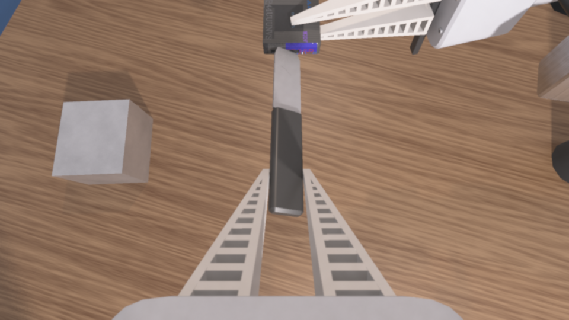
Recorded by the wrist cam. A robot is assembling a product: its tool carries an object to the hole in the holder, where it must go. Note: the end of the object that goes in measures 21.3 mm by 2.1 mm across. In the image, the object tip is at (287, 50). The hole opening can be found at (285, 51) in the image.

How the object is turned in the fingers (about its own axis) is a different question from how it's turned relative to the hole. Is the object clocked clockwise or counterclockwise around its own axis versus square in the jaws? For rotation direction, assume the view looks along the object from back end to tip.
Clockwise
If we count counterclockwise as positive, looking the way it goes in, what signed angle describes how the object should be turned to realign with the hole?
24.2°
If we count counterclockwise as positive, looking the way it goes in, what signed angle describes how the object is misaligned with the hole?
-24.2°
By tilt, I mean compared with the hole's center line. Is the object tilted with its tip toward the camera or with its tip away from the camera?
It's tilted 8.6° with its tip away from the camera.
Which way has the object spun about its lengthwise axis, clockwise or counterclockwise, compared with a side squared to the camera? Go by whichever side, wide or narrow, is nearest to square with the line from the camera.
Clockwise
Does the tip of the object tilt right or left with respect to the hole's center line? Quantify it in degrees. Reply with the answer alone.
Right, 0.5°
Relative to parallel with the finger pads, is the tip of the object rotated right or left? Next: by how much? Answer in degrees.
Right, 0.5°
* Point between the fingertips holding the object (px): (286, 172)
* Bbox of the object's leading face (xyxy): [277, 46, 296, 54]
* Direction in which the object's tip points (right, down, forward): [0.01, -0.89, 0.45]
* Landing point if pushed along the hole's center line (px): (287, 49)
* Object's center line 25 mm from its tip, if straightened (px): (287, 77)
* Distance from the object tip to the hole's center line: 2.5 mm
